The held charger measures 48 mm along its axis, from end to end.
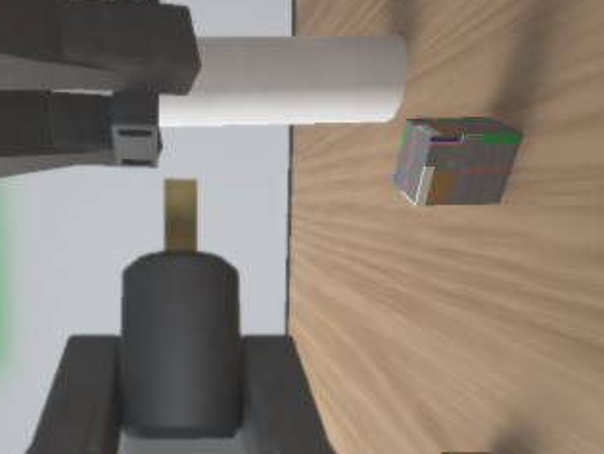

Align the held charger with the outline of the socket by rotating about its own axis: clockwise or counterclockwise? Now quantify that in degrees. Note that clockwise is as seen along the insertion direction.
Clockwise, 3 degrees

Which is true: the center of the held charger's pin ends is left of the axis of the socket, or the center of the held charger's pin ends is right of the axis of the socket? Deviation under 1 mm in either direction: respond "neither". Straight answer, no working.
Right

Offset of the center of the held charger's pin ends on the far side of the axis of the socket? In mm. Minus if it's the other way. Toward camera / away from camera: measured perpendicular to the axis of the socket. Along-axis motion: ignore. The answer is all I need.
-13

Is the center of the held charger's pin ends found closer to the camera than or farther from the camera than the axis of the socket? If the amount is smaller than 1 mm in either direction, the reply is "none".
Closer
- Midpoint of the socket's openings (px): [136, 148]
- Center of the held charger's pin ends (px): [180, 194]
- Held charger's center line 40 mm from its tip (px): [180, 392]
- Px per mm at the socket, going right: 4.3
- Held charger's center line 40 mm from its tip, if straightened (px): [180, 392]
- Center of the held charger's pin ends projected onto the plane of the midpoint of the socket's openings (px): [180, 117]
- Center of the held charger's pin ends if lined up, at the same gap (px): [134, 219]
